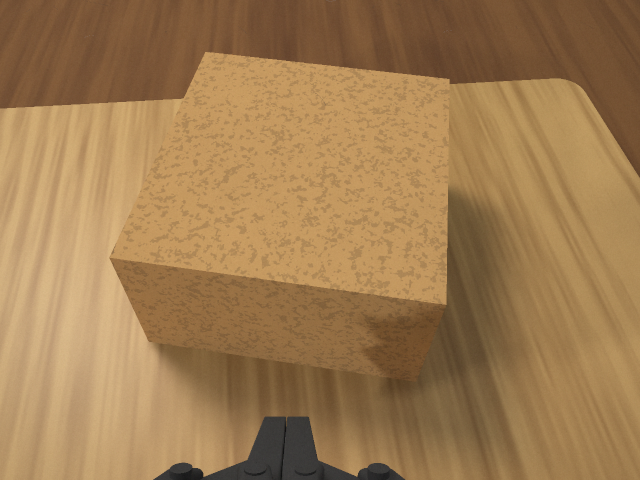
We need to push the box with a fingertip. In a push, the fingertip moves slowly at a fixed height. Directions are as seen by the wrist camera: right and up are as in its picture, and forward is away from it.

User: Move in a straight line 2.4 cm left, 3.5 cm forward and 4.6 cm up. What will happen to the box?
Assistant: It slides, and turns clockwise by about 15° (seen from above).

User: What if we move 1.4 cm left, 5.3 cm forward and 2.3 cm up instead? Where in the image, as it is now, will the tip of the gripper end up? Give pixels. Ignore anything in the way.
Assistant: (256, 335)
